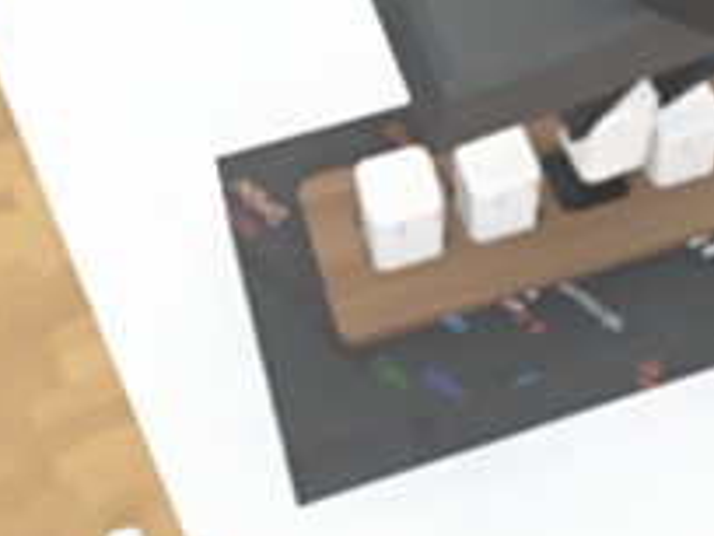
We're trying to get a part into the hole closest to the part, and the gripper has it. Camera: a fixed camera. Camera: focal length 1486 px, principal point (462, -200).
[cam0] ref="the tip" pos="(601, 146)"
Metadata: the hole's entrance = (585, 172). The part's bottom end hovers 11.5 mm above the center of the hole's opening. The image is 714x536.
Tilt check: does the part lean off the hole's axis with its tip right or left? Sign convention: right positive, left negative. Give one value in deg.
-2

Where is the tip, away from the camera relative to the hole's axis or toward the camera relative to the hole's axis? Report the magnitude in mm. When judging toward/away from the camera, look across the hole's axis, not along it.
Away, 2 mm
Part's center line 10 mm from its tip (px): (605, 125)
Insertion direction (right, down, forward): [0.00, 0.72, 0.70]
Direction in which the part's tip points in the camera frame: [-0.04, 0.71, 0.70]
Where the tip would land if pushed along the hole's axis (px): (598, 169)
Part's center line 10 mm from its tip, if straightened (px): (603, 125)
